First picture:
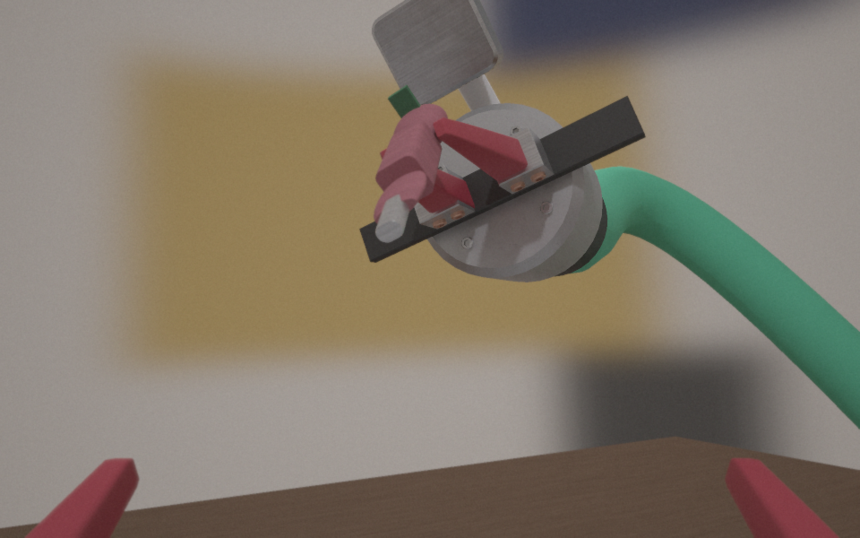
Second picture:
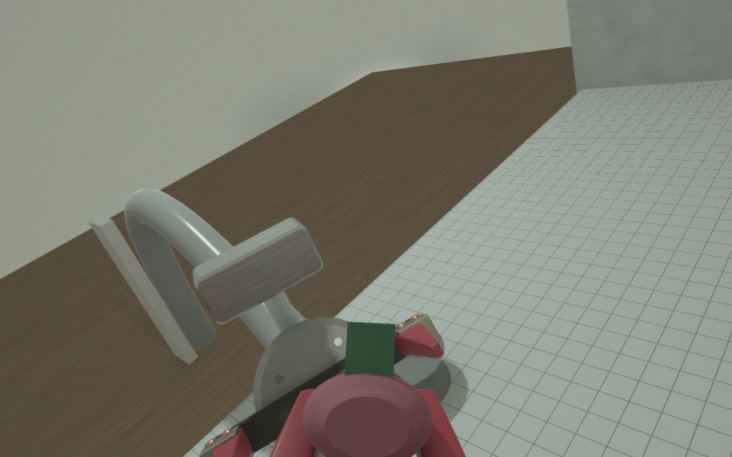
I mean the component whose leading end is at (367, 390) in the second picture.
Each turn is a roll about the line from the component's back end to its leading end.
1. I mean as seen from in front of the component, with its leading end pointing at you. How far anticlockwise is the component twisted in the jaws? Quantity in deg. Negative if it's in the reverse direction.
+3
